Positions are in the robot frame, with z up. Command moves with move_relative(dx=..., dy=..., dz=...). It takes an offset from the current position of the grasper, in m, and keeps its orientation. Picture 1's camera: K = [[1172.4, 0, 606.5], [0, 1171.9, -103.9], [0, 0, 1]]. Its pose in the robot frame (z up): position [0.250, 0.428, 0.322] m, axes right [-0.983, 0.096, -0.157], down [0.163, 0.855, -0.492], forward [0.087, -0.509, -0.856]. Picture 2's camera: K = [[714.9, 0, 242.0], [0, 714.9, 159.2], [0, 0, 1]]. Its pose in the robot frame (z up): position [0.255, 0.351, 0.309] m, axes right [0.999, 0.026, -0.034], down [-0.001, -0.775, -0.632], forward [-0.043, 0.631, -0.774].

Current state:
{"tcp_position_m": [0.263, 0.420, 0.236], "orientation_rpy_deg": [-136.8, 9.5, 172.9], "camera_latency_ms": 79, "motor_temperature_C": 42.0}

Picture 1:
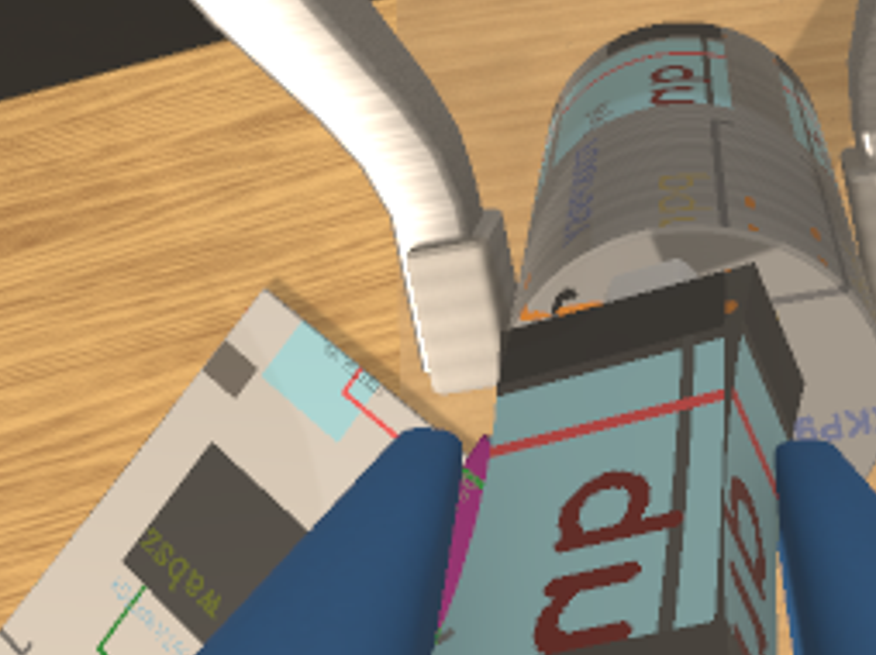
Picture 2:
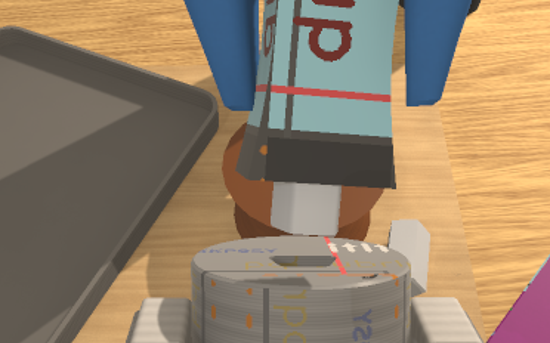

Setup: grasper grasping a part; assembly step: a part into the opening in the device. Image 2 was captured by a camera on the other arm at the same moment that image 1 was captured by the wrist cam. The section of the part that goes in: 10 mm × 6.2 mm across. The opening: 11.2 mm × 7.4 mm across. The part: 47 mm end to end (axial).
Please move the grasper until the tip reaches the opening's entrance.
move_relative(dx=0.000, dy=0.004, dz=-0.015)
